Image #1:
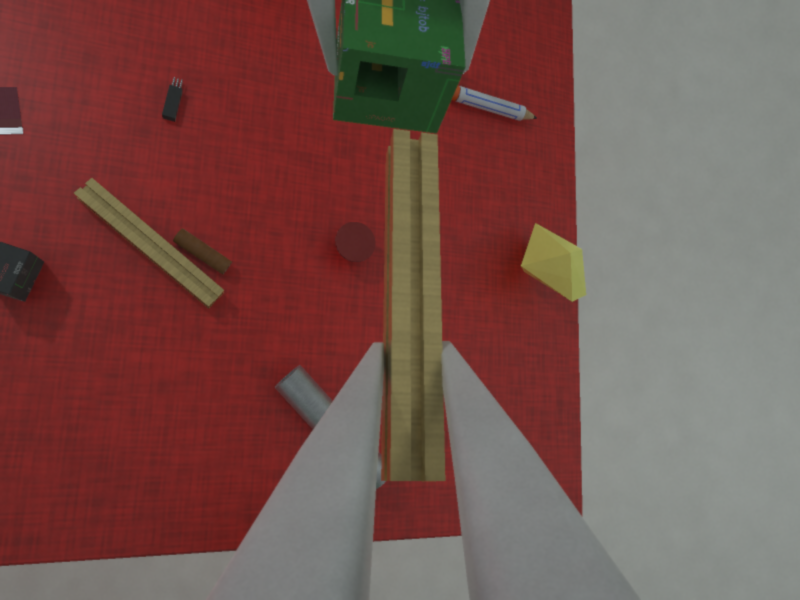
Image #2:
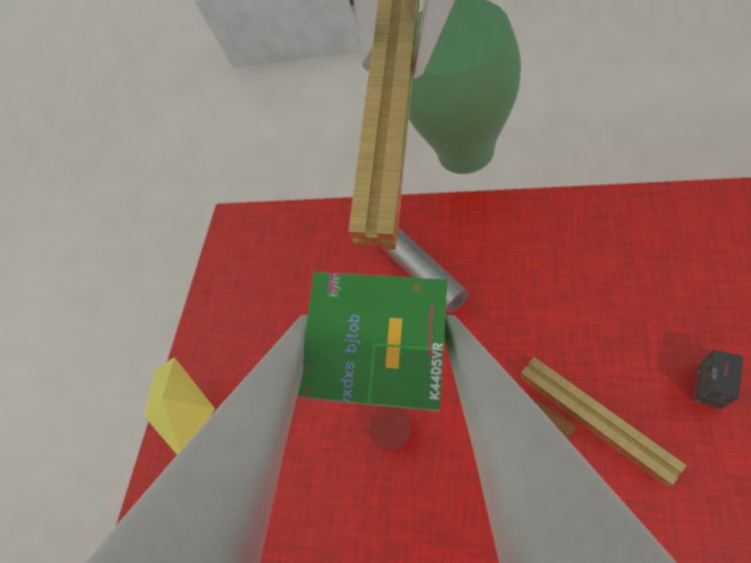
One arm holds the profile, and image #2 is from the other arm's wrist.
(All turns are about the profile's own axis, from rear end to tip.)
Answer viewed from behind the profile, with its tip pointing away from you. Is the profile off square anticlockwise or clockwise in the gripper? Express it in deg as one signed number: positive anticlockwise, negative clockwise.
-13

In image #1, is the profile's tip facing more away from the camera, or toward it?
Away

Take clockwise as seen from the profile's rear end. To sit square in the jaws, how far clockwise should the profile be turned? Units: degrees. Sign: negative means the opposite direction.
-13
